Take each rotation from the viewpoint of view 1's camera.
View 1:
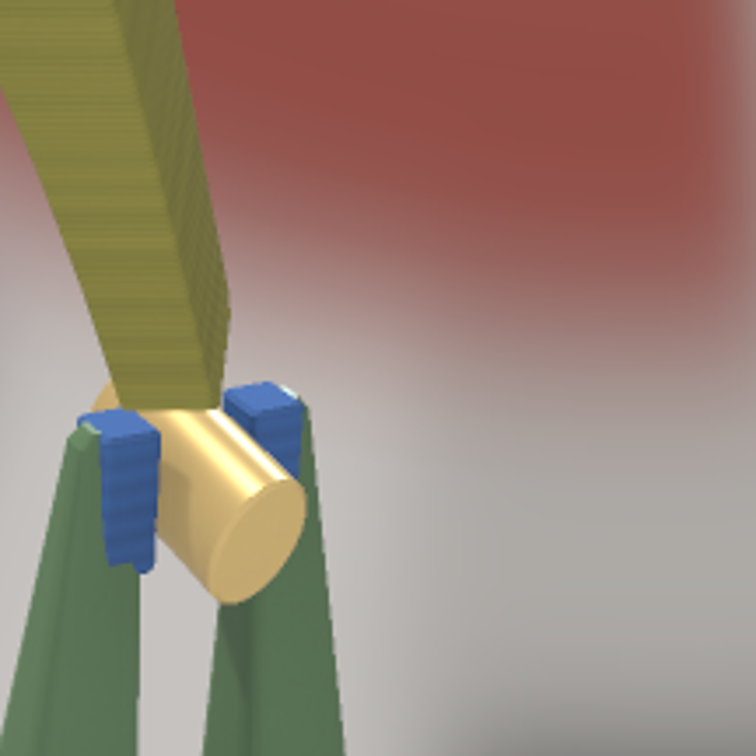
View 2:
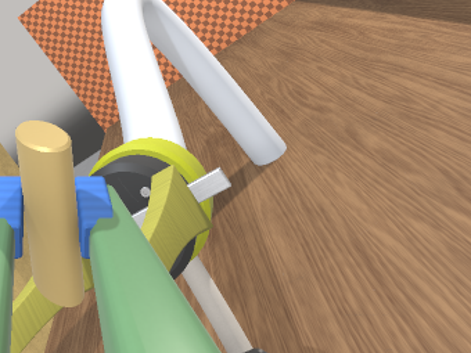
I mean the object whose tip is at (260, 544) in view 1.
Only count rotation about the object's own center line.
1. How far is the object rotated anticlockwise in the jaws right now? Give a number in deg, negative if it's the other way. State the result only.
-30
